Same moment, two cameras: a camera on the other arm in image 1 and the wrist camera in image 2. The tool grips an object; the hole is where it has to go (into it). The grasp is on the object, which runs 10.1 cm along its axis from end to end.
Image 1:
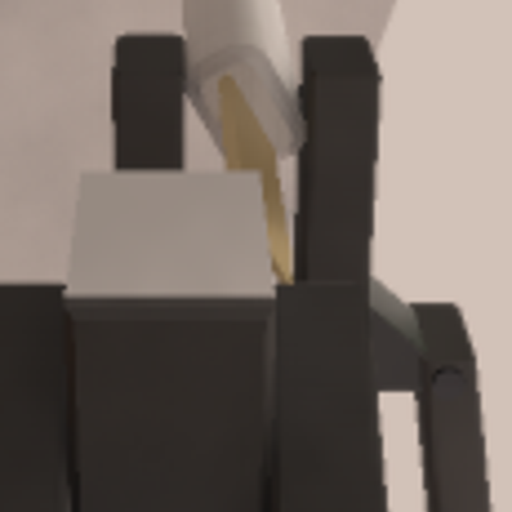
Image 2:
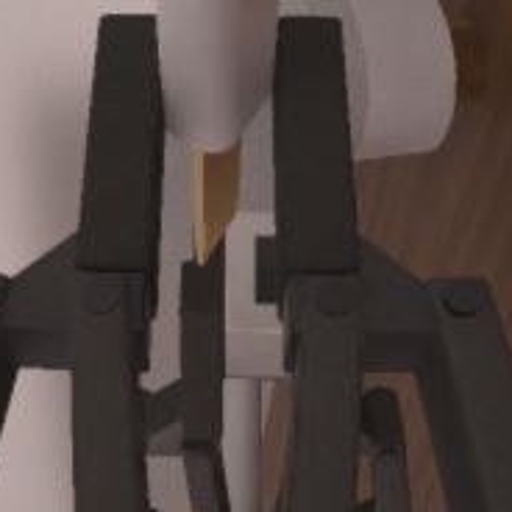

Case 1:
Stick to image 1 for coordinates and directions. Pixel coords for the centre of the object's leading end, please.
(263, 248)
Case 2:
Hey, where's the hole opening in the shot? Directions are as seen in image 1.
(170, 301)
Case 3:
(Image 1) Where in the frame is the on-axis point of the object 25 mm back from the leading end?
(252, 159)
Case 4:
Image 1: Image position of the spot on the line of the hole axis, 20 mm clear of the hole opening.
(170, 214)
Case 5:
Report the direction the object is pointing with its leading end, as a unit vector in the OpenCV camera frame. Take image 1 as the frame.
[0.00, 0.50, -0.87]
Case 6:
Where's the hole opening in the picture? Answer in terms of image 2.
(267, 269)
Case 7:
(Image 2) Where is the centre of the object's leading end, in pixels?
(217, 238)
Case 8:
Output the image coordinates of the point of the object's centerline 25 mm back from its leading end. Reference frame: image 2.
(218, 164)
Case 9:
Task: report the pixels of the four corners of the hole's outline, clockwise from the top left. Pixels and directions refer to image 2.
(254, 235), (278, 235), (280, 304), (255, 304)
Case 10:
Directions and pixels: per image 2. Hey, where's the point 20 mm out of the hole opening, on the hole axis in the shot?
(272, 219)
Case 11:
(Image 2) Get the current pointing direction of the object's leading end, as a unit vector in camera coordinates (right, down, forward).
[-0.01, 0.59, 0.80]
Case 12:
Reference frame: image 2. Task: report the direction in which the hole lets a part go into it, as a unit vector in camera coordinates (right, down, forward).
[-0.01, 0.59, 0.80]
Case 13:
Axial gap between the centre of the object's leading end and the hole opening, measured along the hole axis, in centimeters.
1.93 cm
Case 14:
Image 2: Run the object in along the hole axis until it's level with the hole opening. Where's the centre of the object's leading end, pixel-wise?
(217, 285)
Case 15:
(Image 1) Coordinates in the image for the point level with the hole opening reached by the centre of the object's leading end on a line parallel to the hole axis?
(273, 334)
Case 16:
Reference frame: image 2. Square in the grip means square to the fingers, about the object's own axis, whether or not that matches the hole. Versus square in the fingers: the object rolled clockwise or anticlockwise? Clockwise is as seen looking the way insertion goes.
Clockwise
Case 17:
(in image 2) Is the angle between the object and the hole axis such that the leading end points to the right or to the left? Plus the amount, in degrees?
0°
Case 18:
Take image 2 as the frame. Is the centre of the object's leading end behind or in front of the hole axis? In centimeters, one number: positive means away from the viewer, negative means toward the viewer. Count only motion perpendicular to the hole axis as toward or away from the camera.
-0.41
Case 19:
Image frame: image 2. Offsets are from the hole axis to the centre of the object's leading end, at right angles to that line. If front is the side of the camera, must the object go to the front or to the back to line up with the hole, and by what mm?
To the back, 4.1 mm.
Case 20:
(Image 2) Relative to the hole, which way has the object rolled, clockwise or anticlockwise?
Clockwise
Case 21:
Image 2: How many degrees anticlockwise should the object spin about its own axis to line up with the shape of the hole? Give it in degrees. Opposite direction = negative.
29
